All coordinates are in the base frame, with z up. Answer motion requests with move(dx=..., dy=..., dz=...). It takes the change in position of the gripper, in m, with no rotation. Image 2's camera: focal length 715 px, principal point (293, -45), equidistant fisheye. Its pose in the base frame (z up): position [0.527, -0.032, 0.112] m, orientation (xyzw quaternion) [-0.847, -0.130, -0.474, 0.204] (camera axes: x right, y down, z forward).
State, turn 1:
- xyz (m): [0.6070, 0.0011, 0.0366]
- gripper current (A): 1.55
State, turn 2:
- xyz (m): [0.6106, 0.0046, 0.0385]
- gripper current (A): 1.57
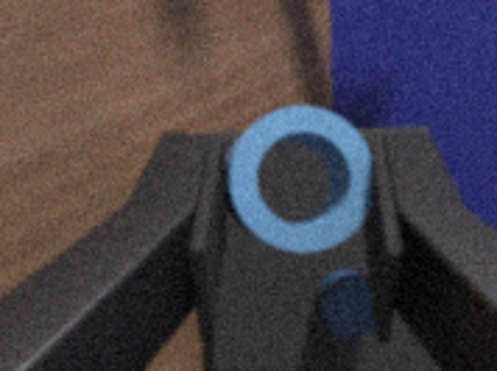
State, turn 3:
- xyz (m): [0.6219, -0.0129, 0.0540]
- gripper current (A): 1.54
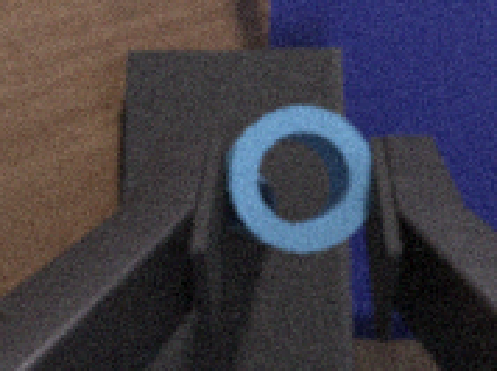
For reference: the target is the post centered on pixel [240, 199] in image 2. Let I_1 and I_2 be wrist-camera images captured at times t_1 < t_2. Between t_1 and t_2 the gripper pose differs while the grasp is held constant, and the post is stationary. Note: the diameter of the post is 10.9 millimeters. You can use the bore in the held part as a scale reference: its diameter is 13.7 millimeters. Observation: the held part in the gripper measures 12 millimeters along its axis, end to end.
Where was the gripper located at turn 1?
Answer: [0.6070, 0.0011, 0.0366]

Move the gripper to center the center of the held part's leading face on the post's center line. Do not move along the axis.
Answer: move(dx=-0.0039, dy=-0.0026, dz=-0.0068)
